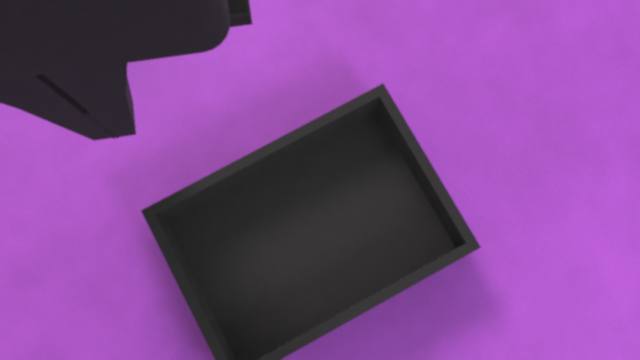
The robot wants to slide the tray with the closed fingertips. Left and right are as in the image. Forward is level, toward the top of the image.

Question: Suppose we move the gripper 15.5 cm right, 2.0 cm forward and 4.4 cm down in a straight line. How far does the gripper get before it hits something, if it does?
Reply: About 6.4 cm
